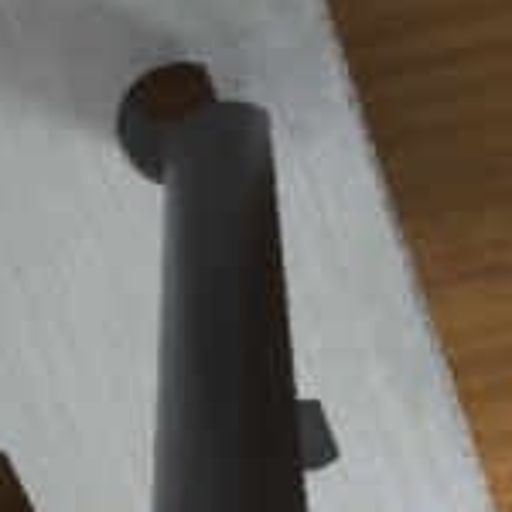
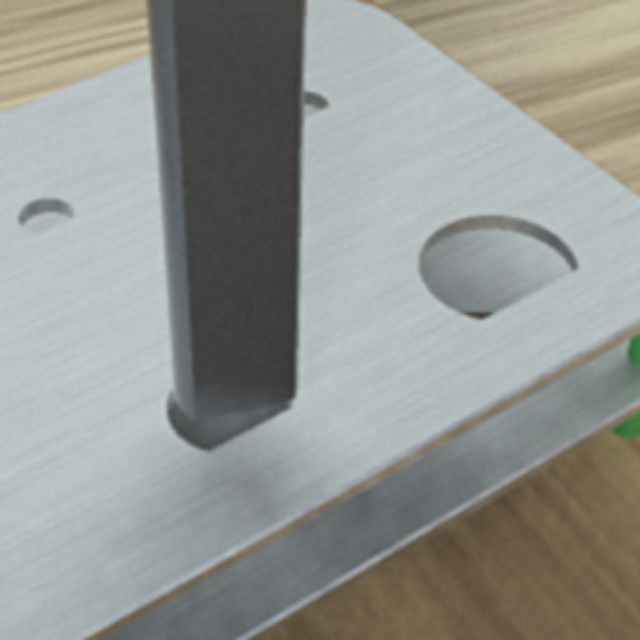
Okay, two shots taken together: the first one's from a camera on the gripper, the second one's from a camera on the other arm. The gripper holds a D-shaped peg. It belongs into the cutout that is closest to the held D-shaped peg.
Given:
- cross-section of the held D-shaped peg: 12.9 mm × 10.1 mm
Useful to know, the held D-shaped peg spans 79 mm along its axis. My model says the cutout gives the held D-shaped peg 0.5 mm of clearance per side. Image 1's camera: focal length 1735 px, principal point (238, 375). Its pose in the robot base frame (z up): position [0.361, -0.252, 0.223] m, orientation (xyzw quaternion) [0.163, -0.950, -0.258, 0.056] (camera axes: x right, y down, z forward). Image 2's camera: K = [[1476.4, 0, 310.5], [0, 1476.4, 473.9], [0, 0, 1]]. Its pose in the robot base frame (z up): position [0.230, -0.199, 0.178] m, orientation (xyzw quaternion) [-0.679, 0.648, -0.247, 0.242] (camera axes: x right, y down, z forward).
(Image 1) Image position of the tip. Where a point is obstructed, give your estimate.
(231, 160)
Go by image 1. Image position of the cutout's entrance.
(184, 126)
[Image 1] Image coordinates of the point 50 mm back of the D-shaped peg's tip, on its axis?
(243, 439)
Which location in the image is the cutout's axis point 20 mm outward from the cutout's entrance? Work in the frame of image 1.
(183, 212)
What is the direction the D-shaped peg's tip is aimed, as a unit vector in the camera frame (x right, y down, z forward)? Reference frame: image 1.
[-0.02, -0.51, 0.86]
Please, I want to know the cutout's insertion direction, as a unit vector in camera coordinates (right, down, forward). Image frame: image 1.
[-0.02, -0.51, 0.86]
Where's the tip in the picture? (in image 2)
(235, 389)
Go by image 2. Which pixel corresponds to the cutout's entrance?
(229, 406)
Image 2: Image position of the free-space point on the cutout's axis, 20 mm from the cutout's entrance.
(225, 268)
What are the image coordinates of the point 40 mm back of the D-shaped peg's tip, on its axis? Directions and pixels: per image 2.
(227, 54)
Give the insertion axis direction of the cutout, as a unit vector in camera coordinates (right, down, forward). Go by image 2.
[-0.02, 0.65, 0.76]
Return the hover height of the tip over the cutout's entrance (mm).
7.5 mm
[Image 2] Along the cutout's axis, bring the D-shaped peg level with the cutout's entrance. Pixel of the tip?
(236, 437)
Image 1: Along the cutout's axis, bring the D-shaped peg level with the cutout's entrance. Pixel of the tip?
(229, 130)
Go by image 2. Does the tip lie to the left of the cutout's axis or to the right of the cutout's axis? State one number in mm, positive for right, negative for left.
+0.7
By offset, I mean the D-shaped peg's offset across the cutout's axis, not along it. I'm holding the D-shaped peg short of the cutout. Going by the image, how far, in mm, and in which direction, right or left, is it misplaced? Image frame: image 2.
0.7 mm, right
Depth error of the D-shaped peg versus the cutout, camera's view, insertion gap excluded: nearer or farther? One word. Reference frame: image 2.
nearer
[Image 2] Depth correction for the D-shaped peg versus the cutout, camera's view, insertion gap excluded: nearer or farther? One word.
farther
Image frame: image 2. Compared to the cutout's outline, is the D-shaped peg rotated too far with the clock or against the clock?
with
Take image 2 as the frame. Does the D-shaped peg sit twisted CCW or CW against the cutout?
It sits twisted 19° CW.
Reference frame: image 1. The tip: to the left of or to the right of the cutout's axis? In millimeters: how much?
right, 4.5 mm
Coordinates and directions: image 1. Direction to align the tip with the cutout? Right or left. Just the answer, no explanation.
left
